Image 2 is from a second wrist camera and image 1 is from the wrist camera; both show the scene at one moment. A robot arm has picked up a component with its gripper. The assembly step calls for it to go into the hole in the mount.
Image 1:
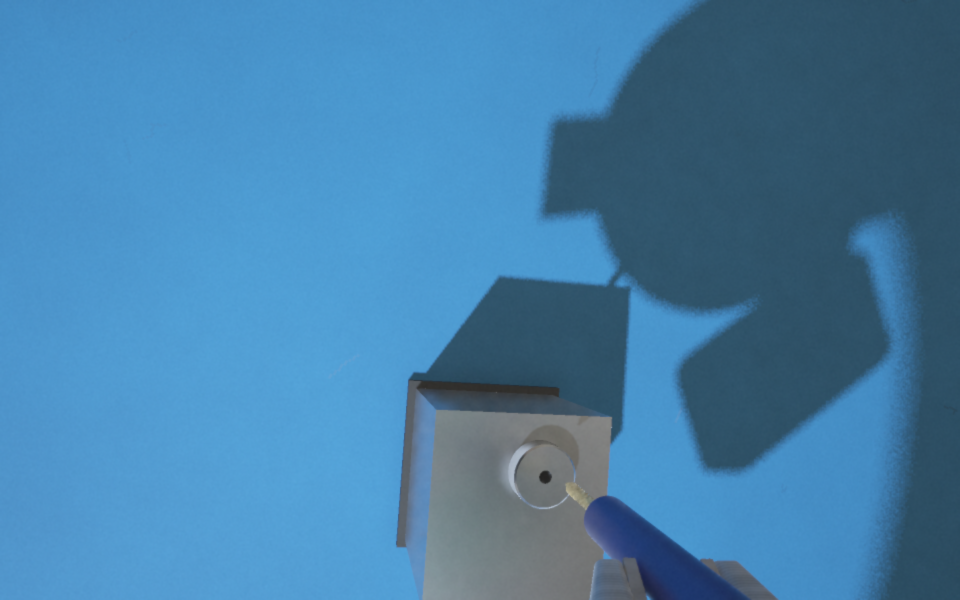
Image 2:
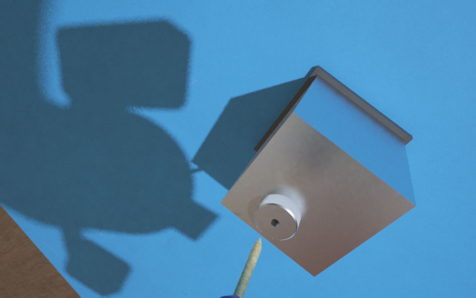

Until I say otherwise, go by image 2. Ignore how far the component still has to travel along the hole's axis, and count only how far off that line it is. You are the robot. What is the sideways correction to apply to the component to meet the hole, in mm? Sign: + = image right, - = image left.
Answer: +1.8 mm

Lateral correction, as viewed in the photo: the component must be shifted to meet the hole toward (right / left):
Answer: Right

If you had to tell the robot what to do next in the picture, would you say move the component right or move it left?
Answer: I'd say move it right.

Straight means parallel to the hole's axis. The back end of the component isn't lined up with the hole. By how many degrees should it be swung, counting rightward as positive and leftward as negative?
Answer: -2.5°
